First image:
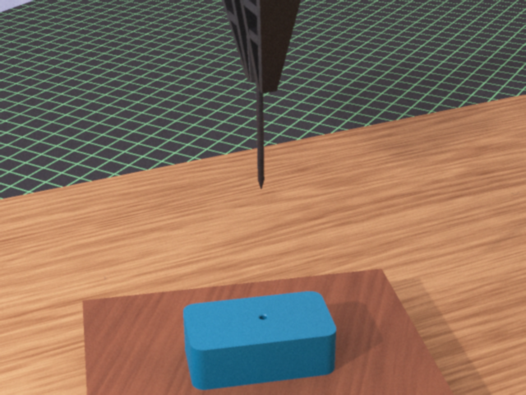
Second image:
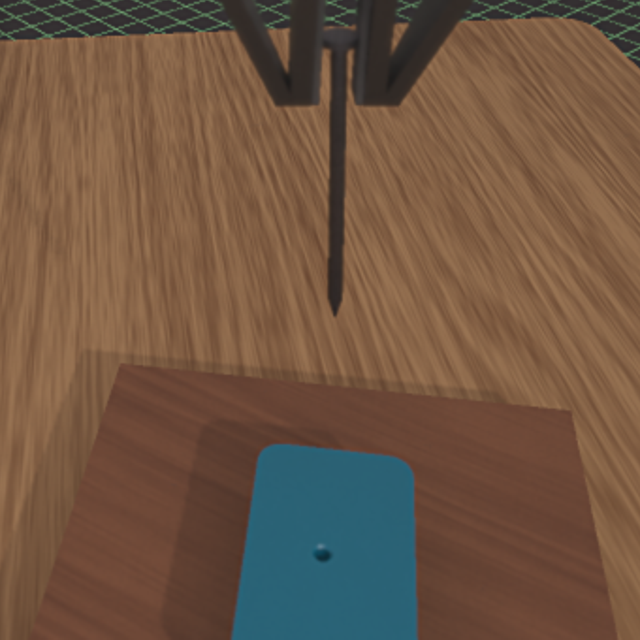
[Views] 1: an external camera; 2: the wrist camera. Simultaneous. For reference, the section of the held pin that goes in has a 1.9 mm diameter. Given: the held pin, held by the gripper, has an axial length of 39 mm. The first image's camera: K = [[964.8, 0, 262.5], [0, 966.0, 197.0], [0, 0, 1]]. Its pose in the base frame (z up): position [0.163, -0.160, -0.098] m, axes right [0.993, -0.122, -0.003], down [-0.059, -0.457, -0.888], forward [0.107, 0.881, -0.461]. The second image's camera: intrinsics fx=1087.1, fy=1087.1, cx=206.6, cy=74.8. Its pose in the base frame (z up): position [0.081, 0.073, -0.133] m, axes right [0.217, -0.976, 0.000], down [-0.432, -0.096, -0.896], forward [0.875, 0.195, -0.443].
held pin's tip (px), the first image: [261, 189]
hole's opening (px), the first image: [263, 316]
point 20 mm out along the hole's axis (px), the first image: [262, 259]
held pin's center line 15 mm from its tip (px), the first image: [260, 139]
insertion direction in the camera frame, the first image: [0.00, 0.89, 0.46]
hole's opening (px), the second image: [322, 553]
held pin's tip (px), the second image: [334, 316]
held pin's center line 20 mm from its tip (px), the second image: [337, 180]
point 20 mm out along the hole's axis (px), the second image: [329, 450]
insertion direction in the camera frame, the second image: [0.00, 0.90, 0.44]
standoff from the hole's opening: 43.0 mm
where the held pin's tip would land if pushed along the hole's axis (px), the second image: [319, 554]
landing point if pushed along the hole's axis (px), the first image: [261, 316]

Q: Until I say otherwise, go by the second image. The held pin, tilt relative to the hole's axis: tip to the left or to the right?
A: right

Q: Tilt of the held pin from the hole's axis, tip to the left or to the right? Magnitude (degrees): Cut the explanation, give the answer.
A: 2.2° right

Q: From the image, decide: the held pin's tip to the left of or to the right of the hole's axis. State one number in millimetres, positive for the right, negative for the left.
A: -0.4

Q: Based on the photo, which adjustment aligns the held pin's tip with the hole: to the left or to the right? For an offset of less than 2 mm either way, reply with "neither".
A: neither

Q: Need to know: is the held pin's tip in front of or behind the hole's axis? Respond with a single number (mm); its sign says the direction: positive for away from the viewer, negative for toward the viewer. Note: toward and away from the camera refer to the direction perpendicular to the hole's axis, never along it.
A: -0.3
